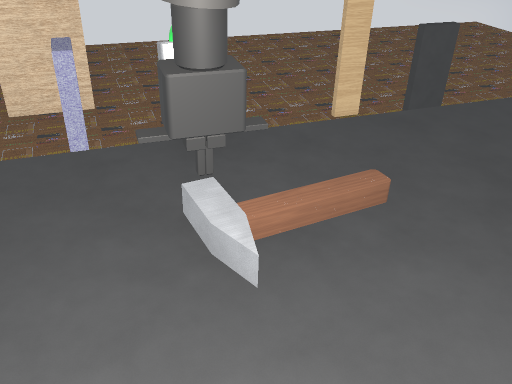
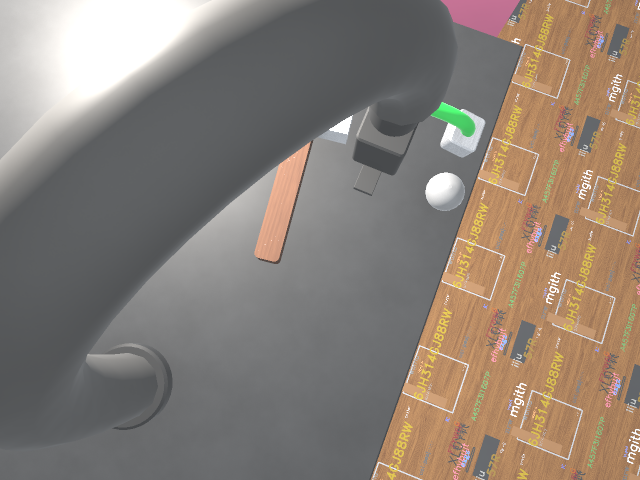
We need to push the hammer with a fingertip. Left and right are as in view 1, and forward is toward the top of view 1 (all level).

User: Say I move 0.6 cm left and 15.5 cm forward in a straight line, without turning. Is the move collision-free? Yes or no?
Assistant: No
